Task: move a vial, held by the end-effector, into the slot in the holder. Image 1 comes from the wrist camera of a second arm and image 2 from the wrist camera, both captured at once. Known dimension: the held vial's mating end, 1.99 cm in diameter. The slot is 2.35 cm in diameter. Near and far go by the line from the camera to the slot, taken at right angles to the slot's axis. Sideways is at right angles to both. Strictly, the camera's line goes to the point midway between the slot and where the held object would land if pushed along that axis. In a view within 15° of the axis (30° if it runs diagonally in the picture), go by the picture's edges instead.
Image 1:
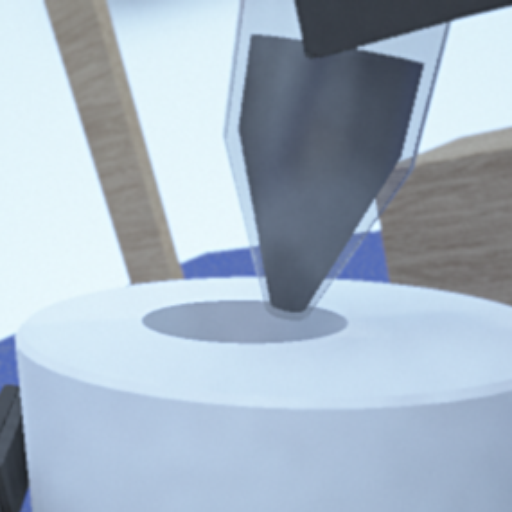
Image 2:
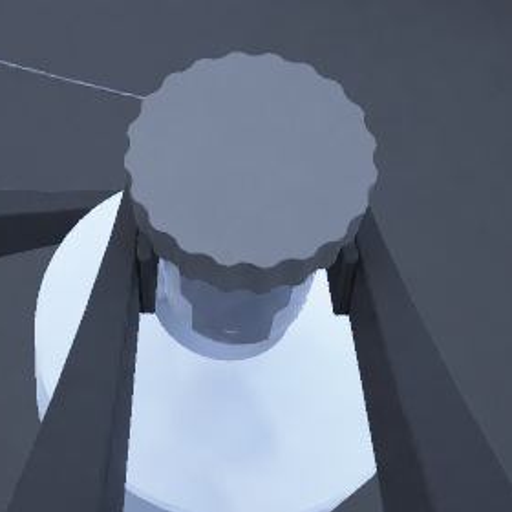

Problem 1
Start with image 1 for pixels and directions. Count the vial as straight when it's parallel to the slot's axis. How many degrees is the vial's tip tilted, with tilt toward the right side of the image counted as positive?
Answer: -8°

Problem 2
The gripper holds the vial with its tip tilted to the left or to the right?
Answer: The tip is tilted to the left.

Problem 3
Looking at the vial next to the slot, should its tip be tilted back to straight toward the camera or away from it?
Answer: Its tip should be tilted back toward the camera.

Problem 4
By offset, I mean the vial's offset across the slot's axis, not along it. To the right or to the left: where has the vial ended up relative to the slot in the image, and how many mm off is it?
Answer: To the right, 4.8 mm

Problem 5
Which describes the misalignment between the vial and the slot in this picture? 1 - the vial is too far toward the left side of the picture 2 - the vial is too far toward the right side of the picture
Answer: 2

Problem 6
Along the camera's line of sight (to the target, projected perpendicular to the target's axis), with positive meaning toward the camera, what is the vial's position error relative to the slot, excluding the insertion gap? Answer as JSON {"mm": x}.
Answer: {"mm": -1.1}

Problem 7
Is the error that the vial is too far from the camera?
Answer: Yes
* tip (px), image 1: x=286, y=311
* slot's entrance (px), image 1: x=244, y=319
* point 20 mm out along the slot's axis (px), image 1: x=247, y=130
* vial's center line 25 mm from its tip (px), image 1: x=332, y=73
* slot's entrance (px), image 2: x=222, y=293
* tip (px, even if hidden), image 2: x=231, y=318
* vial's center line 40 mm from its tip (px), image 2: x=245, y=195
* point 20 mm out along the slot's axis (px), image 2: x=249, y=222
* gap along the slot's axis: 0.7 mm
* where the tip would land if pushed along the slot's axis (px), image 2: x=231, y=320
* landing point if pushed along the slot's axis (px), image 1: x=286, y=317

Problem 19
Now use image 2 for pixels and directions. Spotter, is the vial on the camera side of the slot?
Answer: Yes
